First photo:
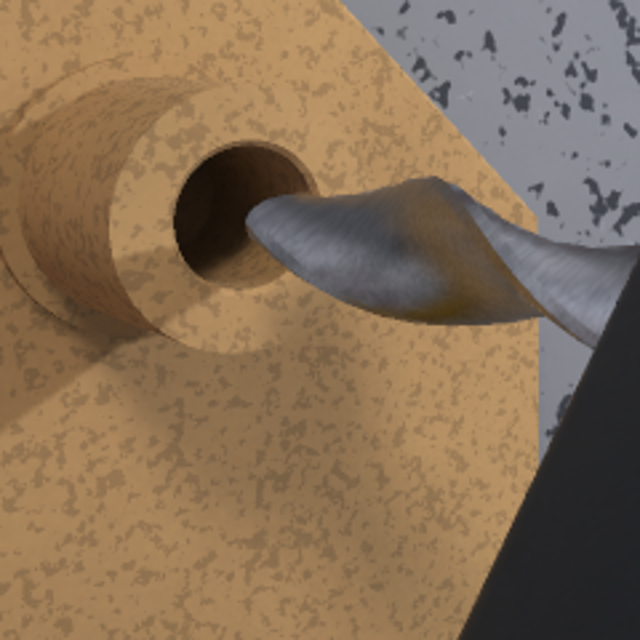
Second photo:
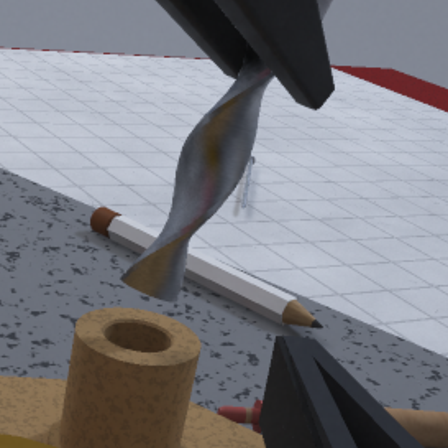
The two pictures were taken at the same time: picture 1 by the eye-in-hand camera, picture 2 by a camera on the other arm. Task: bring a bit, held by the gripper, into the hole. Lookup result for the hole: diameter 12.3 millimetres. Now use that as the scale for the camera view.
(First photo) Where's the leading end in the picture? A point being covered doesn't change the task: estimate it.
[301, 224]
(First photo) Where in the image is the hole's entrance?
[248, 218]
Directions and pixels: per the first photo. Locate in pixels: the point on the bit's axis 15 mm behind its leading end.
[437, 252]
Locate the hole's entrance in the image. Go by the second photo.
[138, 335]
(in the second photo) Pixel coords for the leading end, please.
[148, 289]
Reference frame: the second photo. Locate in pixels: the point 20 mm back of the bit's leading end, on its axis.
[198, 190]
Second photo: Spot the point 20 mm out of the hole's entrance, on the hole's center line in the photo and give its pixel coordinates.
[157, 230]
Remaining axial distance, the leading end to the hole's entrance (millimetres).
9 mm
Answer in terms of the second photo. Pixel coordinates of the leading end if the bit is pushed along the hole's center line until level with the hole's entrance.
[140, 334]
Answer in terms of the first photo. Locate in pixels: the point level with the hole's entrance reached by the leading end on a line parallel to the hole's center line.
[254, 214]
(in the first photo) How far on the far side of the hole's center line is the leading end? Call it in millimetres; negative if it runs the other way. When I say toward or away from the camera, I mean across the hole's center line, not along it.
0
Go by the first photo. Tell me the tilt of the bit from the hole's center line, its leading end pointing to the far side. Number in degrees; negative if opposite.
-15
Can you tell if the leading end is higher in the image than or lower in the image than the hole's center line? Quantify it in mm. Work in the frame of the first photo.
0 mm
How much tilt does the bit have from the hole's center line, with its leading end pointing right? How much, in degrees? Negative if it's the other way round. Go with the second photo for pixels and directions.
-15
